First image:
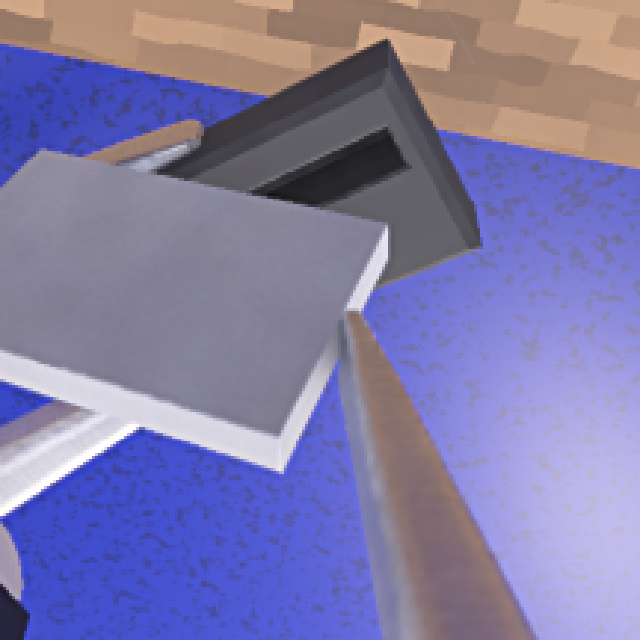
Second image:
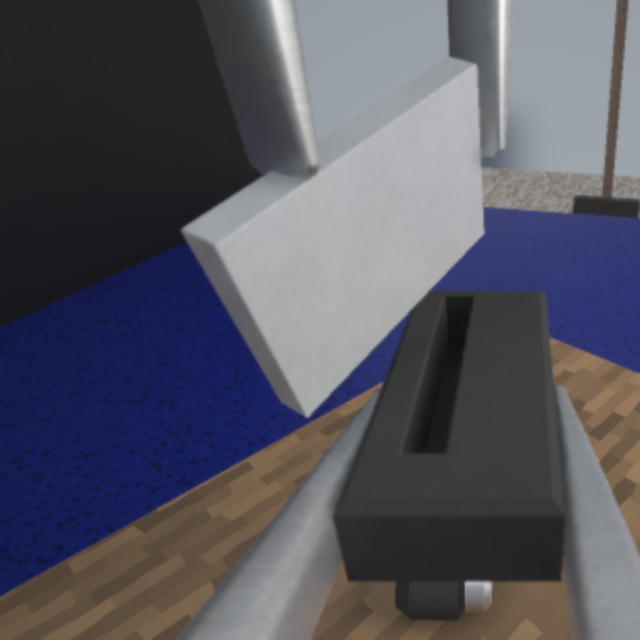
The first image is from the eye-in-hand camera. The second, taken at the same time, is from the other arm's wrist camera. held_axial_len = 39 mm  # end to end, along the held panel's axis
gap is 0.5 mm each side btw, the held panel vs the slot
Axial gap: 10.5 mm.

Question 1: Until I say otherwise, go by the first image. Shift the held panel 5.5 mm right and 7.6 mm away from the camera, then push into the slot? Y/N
No. Tilt the held panel's tail end 13° right and 16° toward the camera, pivoting on its leading end. Turn it 29° counterclockwise, as seen from its tail end. Then make that move, and push it straight in.
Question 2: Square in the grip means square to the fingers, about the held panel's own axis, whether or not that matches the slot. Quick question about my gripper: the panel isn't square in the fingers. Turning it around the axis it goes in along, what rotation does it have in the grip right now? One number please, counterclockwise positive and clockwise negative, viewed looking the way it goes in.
4°
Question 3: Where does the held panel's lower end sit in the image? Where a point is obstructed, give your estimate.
[204, 199]
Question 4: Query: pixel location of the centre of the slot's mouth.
[235, 221]
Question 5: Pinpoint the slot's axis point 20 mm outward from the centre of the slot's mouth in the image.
[215, 286]
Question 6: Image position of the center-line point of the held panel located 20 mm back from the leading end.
[138, 286]
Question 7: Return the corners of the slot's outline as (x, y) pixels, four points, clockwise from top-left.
[80, 270], [386, 127], [407, 166], [103, 302]
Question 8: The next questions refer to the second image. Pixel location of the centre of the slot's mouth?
[445, 355]
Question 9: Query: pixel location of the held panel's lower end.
[396, 306]
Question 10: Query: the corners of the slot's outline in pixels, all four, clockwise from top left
[445, 294], [473, 294], [445, 451], [401, 451]
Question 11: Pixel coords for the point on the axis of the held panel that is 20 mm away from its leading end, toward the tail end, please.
[379, 229]
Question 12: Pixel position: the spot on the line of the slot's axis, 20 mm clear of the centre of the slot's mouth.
[437, 266]
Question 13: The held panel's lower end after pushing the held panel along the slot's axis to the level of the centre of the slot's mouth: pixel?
[402, 350]
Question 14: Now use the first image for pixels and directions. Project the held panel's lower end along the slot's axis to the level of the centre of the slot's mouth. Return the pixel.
[215, 169]
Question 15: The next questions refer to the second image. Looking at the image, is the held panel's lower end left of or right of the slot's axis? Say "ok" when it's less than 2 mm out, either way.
Left
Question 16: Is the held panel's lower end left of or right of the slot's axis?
Left
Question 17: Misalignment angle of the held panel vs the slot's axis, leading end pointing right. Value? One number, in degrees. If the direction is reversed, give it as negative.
3
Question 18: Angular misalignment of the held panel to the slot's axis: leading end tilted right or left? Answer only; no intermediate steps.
Right
